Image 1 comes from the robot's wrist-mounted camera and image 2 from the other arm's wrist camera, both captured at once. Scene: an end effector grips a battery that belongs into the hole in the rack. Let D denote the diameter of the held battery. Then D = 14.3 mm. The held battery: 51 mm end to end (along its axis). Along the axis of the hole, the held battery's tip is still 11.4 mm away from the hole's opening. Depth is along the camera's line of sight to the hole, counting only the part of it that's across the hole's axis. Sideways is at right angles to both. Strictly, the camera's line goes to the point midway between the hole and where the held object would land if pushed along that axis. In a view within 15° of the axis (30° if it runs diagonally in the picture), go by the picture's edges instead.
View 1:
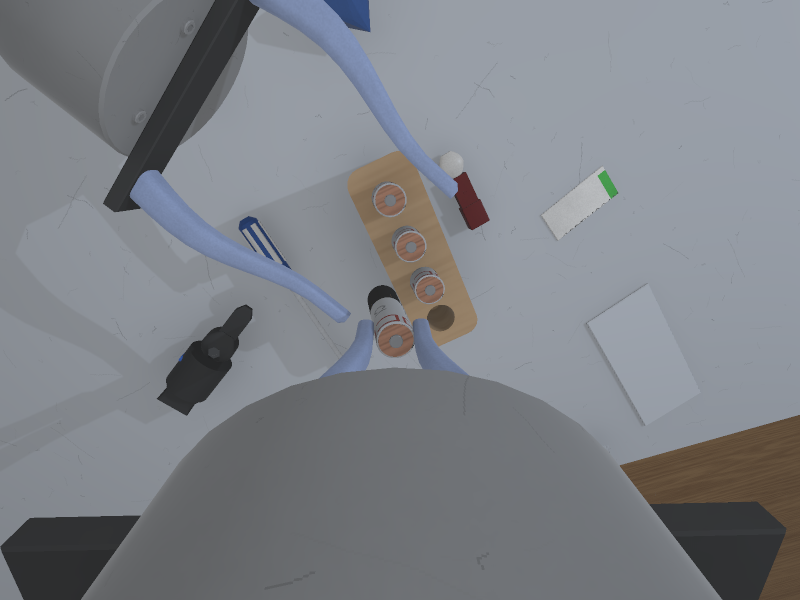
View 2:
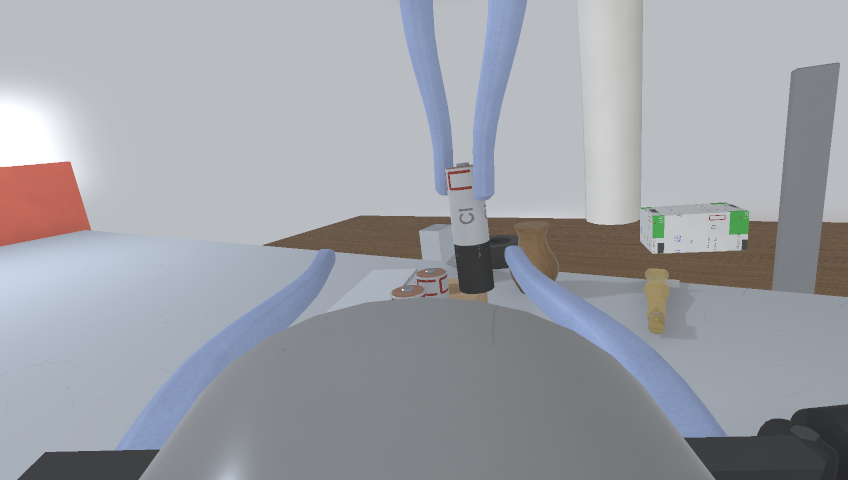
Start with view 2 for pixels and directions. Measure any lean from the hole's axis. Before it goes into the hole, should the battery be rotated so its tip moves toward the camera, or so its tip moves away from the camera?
It should be rotated so its tip moves away from the camera.
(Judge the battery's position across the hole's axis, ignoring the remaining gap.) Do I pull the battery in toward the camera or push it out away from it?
Push it out away from the camera, 32.7 mm.
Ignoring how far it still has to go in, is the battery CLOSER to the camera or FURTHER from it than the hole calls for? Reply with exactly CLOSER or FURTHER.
CLOSER
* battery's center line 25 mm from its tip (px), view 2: (470, 229)
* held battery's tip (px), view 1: (382, 299)
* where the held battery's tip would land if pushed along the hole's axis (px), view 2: (479, 314)
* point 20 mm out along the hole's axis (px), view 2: (448, 250)
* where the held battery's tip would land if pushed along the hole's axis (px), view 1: (381, 292)
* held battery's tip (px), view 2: (476, 288)
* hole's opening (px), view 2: (452, 288)
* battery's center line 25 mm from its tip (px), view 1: (388, 317)
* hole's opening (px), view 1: (440, 318)
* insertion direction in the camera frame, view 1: [-0.10, -0.33, 0.94]
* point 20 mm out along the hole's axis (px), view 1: (449, 332)
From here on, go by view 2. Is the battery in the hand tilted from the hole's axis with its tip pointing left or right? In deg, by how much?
1.4° right
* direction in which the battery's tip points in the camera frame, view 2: [0.13, 0.97, 0.20]
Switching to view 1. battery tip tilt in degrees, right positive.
-1.9
